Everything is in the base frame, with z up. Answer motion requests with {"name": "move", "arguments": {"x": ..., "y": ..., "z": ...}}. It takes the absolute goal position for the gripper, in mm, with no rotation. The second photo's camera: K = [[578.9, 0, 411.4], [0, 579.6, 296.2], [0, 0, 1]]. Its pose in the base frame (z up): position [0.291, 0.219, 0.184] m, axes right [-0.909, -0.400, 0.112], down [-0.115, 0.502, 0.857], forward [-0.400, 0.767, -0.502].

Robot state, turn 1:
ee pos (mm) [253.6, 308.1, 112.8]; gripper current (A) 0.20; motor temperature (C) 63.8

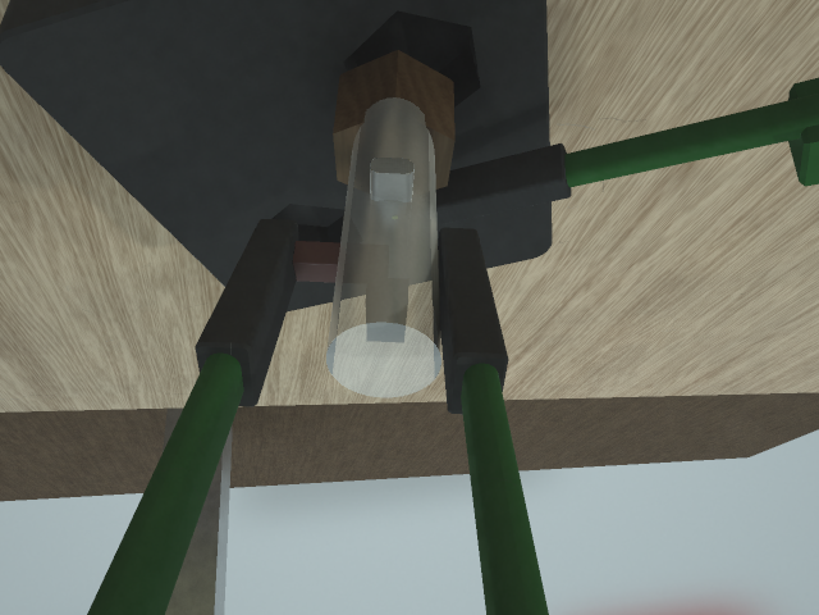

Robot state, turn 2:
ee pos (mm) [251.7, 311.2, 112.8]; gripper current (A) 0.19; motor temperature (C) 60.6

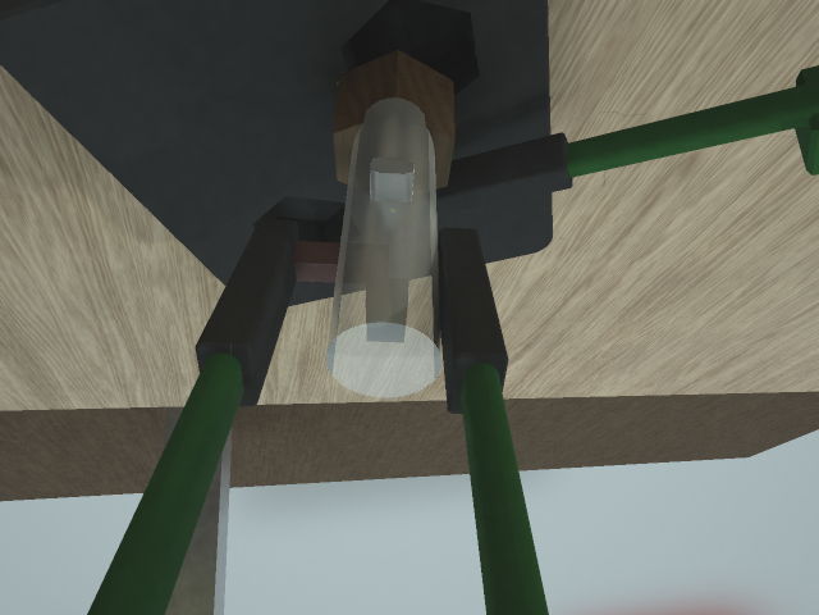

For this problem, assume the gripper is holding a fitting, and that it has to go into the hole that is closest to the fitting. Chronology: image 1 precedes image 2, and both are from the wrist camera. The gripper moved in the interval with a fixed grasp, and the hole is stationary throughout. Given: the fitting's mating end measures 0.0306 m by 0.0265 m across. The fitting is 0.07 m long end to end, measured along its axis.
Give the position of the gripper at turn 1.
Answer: [253.6, 308.1, 112.8]
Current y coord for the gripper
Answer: 311.2 mm
